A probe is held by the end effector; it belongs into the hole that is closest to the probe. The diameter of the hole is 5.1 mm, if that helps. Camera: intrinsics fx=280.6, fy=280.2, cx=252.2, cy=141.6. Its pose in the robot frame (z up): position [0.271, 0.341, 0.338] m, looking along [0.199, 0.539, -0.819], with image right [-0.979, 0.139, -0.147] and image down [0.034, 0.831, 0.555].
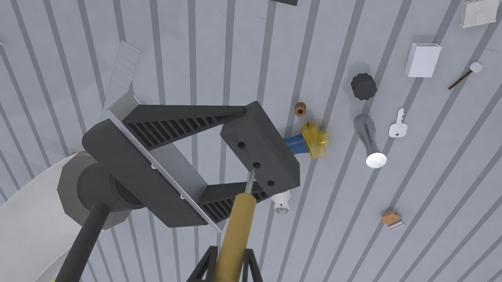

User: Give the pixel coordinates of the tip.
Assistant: (253, 167)
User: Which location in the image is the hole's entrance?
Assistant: (256, 165)
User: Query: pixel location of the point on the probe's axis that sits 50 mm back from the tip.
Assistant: (233, 250)
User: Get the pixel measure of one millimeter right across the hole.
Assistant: 1.7
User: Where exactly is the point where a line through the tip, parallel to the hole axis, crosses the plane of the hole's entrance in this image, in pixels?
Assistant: (255, 161)
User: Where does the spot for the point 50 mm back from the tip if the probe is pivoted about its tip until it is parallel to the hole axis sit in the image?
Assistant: (240, 244)
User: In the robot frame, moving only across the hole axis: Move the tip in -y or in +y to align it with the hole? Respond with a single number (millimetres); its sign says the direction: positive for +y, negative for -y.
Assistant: +3.4
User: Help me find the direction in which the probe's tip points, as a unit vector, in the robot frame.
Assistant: [-0.07, -0.16, -0.99]
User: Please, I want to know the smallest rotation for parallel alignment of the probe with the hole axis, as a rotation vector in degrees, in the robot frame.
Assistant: [7, -5, 0]
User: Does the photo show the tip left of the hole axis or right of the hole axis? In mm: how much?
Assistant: Left, 1.4 mm
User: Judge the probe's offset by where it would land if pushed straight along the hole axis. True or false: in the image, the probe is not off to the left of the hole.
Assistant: False
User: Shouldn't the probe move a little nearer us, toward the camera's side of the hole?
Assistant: No
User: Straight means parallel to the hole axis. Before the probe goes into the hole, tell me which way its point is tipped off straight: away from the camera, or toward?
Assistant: Toward
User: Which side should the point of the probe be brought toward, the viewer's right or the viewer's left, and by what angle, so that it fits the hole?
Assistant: The viewer's left, 3°
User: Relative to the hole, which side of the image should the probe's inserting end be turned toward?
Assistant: Left
